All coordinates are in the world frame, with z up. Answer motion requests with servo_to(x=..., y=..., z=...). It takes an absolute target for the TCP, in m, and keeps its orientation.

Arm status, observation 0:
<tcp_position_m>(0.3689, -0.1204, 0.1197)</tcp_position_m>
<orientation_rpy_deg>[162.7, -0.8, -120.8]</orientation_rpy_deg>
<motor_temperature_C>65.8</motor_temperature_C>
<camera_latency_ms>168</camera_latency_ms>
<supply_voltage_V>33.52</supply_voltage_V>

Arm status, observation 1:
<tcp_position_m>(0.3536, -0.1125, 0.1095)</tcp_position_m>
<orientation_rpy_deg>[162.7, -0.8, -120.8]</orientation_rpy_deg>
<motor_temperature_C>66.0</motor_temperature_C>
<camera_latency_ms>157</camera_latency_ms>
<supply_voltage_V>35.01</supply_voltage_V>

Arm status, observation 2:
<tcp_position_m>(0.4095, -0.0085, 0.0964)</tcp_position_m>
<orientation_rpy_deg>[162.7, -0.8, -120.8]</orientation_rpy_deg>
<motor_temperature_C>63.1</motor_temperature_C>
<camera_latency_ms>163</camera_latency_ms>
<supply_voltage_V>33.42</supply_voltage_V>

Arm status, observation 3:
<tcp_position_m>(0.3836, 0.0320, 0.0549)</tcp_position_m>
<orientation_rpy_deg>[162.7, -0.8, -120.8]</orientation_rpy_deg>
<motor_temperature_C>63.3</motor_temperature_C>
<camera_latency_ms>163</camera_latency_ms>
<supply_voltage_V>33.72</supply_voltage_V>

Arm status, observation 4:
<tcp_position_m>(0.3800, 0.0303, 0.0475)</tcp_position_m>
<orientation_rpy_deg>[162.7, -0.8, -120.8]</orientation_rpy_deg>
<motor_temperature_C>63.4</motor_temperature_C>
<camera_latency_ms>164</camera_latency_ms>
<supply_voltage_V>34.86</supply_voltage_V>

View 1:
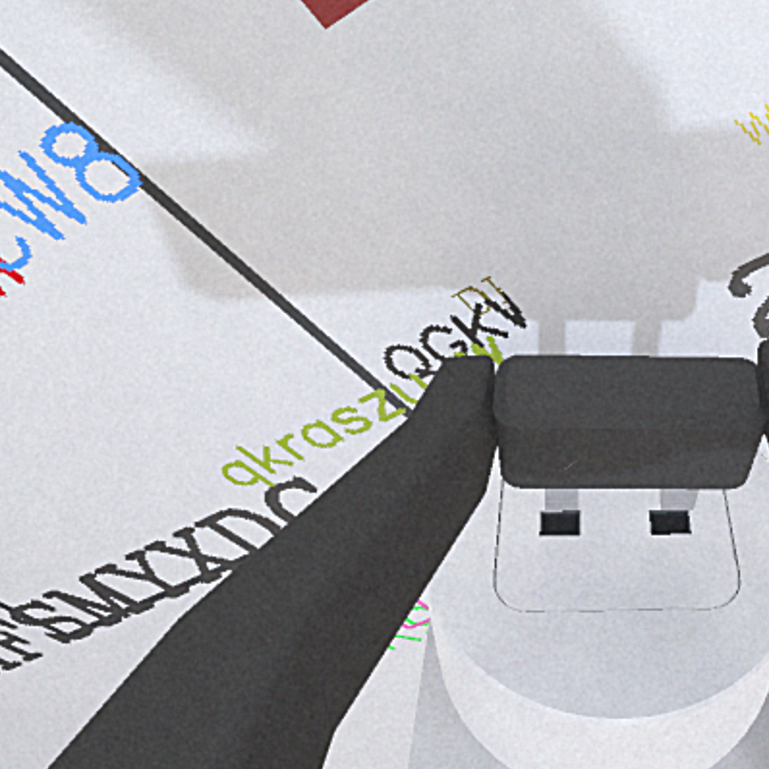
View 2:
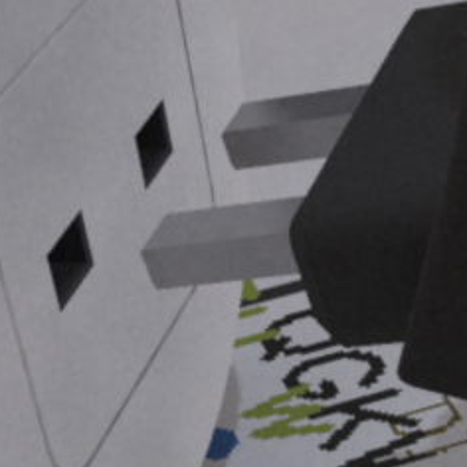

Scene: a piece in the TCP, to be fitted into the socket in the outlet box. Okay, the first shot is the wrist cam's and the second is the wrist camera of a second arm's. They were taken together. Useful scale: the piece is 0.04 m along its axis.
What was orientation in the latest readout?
[162.7, -0.8, -120.8]

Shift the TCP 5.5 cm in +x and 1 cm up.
servo_to(x=0.4350, y=0.0303, z=0.0575)
